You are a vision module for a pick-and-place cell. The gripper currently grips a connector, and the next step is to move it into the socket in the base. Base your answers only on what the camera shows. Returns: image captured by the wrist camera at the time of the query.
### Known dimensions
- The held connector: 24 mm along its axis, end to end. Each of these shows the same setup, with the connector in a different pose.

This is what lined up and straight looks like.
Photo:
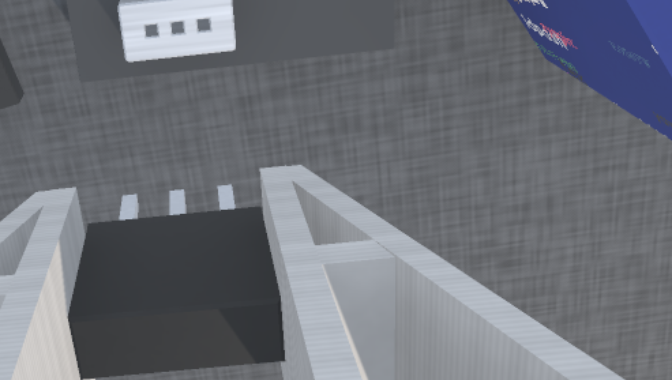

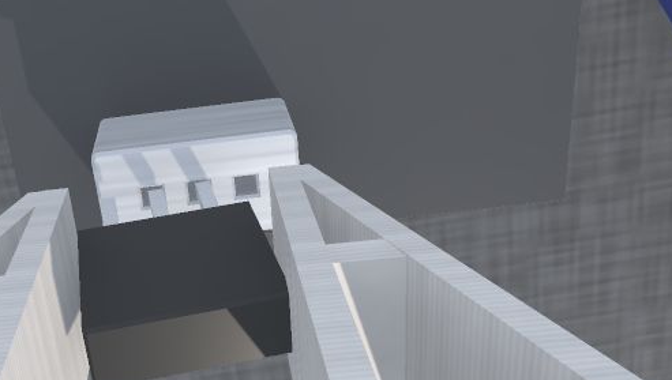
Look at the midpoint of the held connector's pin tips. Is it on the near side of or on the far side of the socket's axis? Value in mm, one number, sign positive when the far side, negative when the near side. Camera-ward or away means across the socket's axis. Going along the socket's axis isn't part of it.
-0.1
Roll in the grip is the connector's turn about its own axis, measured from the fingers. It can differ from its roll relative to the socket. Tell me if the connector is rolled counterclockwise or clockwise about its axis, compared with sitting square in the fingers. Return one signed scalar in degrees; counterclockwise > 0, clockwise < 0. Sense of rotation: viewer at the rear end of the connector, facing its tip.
-0.1
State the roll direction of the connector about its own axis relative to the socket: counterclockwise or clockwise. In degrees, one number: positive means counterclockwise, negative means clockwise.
-0.9
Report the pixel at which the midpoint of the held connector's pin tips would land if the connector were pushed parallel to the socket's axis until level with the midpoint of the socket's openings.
(156, 191)

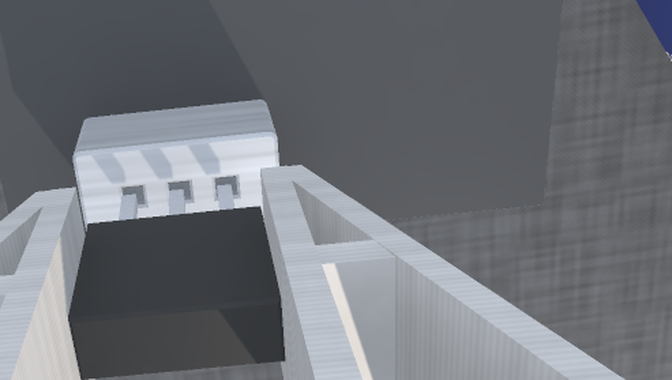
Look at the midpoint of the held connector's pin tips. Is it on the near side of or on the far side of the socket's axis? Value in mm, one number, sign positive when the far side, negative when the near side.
-0.3
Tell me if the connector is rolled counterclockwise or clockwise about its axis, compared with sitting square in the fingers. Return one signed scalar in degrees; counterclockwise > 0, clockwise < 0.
0.0
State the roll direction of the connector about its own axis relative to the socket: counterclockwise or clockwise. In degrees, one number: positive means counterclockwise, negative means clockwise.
0.0
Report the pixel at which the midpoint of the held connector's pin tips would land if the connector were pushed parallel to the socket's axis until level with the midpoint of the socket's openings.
(177, 190)

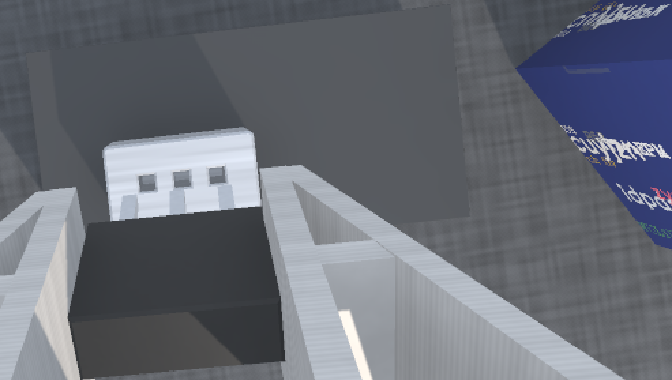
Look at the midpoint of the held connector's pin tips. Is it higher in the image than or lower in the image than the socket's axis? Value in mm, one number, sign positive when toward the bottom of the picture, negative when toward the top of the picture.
-1.5
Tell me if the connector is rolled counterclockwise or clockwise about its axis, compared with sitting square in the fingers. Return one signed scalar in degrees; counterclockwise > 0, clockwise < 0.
0.0
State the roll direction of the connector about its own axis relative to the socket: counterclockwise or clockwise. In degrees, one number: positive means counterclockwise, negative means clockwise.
0.0
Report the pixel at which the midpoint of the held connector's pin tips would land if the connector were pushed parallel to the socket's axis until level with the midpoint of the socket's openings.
(178, 168)

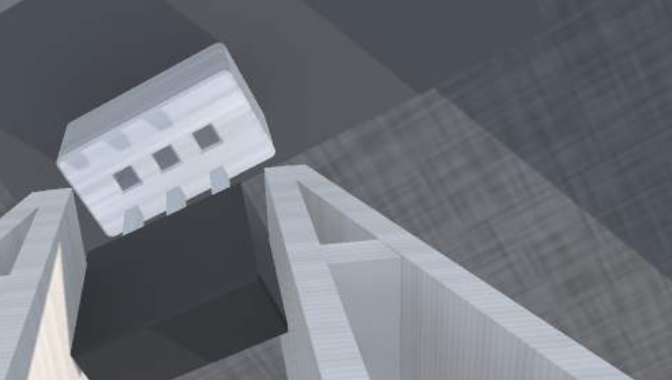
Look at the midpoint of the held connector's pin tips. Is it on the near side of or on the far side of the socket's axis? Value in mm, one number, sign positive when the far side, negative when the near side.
2.2
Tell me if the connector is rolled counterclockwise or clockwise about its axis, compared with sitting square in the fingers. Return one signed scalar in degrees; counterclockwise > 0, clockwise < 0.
21.0
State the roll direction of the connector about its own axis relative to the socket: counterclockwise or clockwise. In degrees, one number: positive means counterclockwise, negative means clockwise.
-2.2
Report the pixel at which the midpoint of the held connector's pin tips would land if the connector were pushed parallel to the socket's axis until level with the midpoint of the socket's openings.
(175, 176)

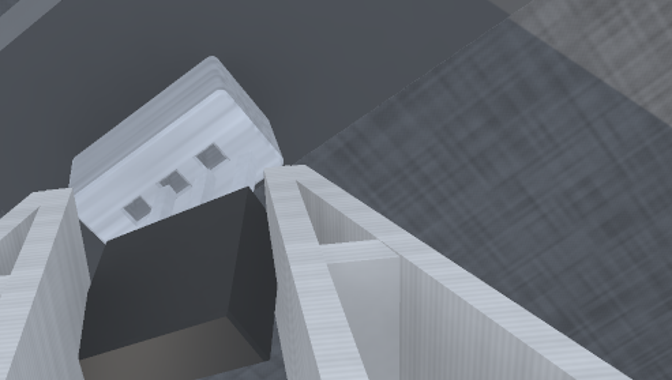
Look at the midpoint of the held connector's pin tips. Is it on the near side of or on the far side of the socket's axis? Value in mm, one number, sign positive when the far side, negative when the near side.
-1.9
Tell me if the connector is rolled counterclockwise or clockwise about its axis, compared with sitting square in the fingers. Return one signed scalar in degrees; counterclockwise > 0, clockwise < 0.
27.8
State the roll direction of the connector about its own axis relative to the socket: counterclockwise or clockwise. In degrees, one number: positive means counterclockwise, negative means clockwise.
-4.7
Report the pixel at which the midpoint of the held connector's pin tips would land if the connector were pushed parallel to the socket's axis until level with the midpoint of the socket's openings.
(204, 165)

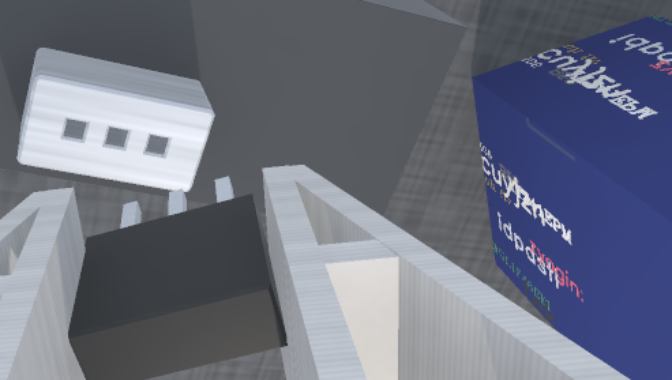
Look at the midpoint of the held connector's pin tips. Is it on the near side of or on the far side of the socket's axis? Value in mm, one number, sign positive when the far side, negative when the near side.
2.3
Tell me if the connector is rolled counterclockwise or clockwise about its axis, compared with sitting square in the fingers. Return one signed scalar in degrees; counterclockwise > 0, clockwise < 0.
10.4
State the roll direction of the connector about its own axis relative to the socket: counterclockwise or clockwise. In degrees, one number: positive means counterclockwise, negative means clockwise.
32.5
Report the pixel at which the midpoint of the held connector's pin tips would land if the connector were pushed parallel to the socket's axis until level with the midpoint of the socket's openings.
(163, 145)

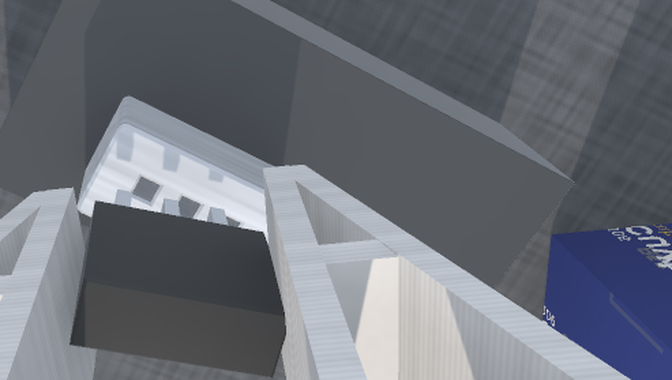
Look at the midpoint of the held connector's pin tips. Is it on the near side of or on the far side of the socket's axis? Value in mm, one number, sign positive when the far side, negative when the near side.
-1.6
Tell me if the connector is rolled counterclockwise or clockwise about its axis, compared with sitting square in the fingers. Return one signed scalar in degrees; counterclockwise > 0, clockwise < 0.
-19.3
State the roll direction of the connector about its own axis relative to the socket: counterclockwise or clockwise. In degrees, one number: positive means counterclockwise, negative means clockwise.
14.9
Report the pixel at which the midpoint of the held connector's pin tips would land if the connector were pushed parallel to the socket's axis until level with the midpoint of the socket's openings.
(169, 197)
